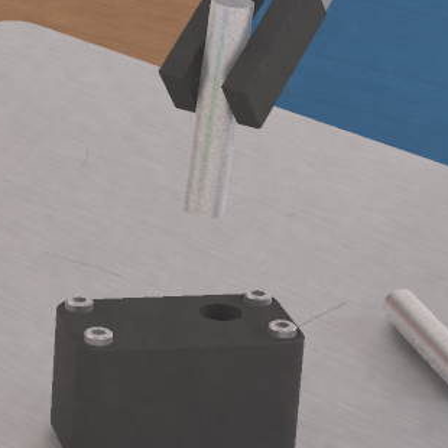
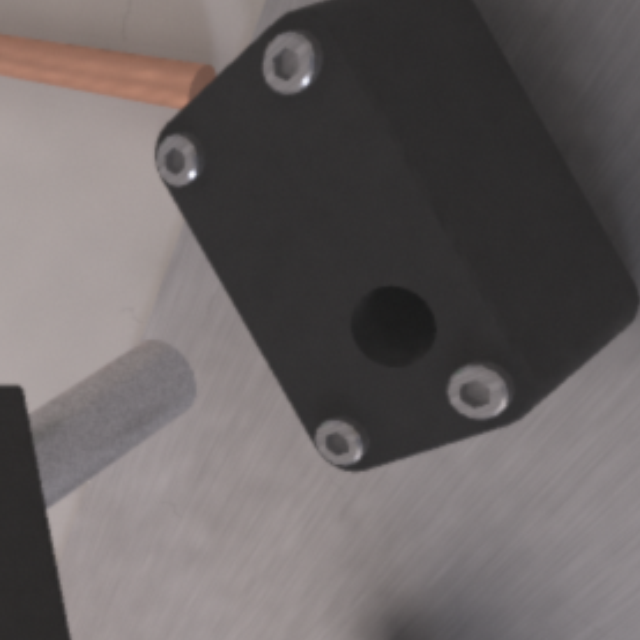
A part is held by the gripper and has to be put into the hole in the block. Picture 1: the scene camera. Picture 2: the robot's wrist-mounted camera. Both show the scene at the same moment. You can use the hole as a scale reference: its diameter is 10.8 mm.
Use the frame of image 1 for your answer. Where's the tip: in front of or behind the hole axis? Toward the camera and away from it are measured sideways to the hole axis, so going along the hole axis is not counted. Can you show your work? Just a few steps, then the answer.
Image 1: tip at [202, 209], hole at [220, 312]
Image 2: tip at [162, 377], hole at [391, 327]
Let g be the gap along the axis, d the offset away from image 1's camera, and s the offset to the right in image 1
s ≈ -6.1 mm
In image 1 it looks 23.6 mm out along the axis: 0.93 g + 0.38 d = 23.6
In image 2 it looks 22.3 mm out along the axis: 0.55 g - 0.76 d + 0.36 s = 22.3
Solving: g = 29.7 mm, d = -10.7 mm
Final answer: in front

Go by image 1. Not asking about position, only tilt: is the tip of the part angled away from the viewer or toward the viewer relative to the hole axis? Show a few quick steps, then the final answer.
If it were straight, the part would be seen about 70° from end-on
It's seen about 68° from end-on
Its back end leans 70 - 68 = 2° toward the viewer, so its tip points away from the viewer
Final answer: away

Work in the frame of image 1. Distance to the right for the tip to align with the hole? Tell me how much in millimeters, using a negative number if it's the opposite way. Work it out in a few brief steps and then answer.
Tip at [202, 209], hole at [220, 312]
Gap along the axis ≈ 29.9 mm
Pushed straight in, it lands at [194, 326]
Its miss has a component of 25.2 px to the left
Scale that way ≈ 4.14 px/mm
Offset = 25.2 / 4.14 = 6.1 mm
Final answer: +6.1
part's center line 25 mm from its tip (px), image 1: [217, 111]
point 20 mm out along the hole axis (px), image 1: [226, 235]
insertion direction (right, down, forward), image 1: [-0.05, 0.95, 0.30]
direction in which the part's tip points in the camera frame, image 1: [-0.11, 0.93, 0.34]
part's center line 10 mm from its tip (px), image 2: [105, 415]
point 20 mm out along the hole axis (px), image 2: [301, 387]
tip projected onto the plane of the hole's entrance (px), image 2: [304, 295]
